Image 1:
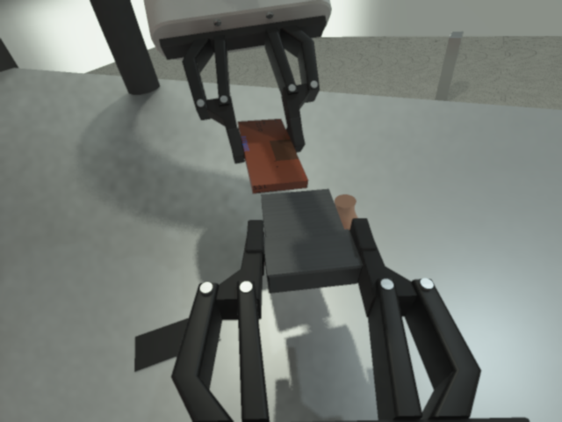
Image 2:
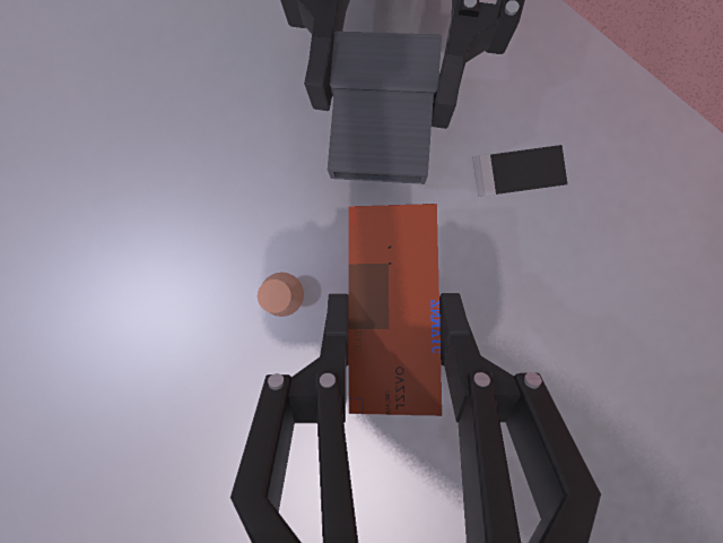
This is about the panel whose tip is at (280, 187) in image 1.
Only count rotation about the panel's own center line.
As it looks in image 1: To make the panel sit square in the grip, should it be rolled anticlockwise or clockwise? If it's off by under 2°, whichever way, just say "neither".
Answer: Anticlockwise

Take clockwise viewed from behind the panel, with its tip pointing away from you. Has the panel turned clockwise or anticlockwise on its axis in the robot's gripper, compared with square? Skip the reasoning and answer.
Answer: Anticlockwise

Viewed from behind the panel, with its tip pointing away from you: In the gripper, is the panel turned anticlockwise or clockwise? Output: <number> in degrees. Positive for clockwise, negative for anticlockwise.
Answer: -6
